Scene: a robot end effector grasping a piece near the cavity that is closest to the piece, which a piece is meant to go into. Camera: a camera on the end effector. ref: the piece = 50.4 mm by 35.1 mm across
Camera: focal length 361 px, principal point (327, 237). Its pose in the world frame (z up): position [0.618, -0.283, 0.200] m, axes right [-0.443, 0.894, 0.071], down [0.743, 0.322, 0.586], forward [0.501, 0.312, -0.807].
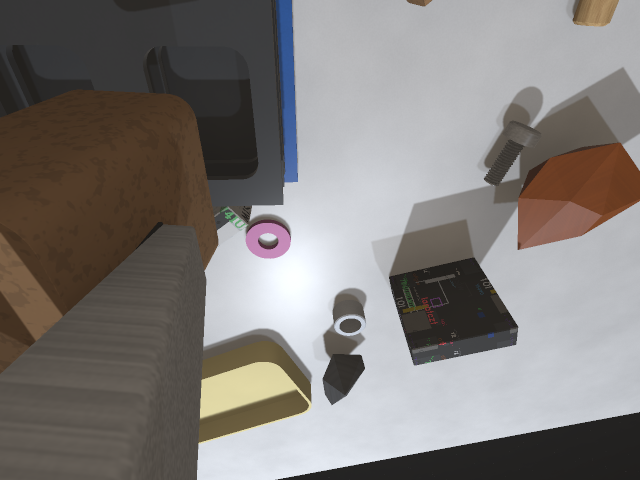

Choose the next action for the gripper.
Tilt the piece's rear end 8° to the right, pivoting on its leading end. Shift the piece 5.0 mm to the right. Then guide it straight in.
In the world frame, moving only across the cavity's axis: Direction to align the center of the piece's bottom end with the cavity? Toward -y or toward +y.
+y
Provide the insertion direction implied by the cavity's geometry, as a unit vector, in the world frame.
[0.00, 0.00, -1.00]
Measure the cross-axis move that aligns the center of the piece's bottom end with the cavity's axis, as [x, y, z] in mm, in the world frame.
[-2.0, 4.6, 0.0]
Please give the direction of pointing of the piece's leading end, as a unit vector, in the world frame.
[-0.06, 0.13, -0.99]
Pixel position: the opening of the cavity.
(205, 120)
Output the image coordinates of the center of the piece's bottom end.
(149, 182)
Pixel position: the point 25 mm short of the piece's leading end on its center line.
(98, 230)
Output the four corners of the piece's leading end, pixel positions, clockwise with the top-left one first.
(55, 88), (191, 94), (221, 254), (117, 247)
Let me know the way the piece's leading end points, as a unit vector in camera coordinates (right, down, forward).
[0.07, -0.58, 0.81]
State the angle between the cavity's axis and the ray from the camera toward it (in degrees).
22
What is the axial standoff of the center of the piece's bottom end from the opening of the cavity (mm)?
55.9
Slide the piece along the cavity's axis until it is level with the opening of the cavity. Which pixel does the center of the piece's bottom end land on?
(193, 120)
